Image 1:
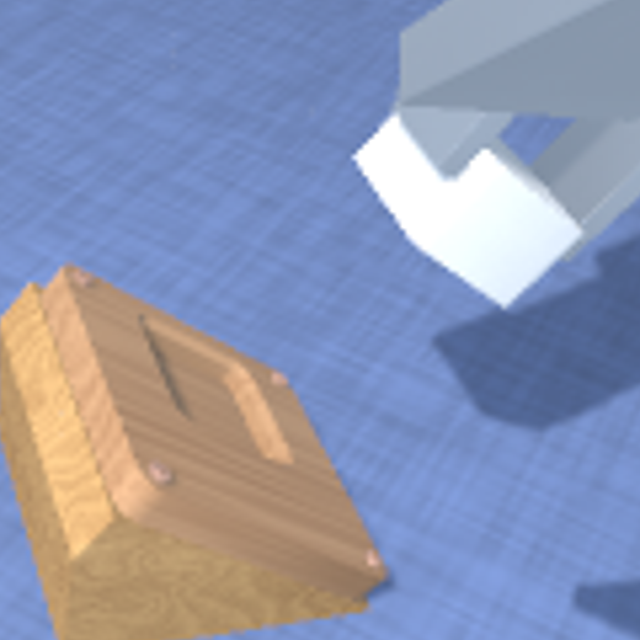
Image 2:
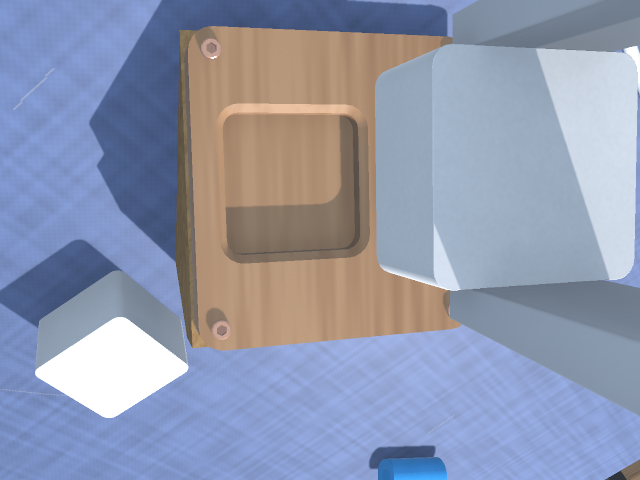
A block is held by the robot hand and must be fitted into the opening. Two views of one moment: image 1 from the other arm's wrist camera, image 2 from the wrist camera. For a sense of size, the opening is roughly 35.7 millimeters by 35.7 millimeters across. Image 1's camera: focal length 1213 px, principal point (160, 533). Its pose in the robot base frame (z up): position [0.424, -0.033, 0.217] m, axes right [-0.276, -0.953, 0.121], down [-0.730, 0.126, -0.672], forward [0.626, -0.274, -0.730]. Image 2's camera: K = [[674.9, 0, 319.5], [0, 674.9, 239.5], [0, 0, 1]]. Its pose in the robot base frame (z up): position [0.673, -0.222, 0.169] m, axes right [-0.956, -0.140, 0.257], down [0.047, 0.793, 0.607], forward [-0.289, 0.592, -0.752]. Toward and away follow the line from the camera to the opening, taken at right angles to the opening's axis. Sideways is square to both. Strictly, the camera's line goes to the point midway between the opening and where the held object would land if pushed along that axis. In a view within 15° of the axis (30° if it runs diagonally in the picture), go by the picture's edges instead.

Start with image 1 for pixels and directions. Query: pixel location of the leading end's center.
(430, 232)
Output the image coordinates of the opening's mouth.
(216, 389)
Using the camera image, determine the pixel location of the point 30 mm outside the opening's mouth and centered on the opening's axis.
(300, 300)
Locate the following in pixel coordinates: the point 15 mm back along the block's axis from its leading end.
(483, 178)
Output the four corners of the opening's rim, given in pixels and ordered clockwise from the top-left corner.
(141, 315), (243, 367), (290, 463), (184, 414)
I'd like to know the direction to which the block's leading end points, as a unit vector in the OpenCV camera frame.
[-0.63, 0.63, 0.46]
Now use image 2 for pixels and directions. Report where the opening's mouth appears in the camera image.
(295, 183)
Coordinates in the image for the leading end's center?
(466, 171)
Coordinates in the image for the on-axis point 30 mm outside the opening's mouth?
(332, 181)
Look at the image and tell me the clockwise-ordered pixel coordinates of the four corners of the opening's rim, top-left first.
(223, 111), (360, 112), (363, 249), (228, 256)
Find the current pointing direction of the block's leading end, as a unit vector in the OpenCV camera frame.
[-0.29, -0.07, 0.95]
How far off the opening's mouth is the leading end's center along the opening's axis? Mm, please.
62.1 mm
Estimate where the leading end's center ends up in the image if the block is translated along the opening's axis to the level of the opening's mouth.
(347, 177)
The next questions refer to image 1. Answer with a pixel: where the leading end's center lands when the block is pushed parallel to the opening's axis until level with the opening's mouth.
(237, 430)
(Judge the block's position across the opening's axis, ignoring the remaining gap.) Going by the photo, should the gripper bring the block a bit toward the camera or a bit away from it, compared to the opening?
A bit away from the camera, 9.5 mm.
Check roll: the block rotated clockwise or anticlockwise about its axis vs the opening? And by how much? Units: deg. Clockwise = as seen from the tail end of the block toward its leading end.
0 degrees
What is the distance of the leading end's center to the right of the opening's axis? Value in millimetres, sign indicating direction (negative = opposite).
10.3
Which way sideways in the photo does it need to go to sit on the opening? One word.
left
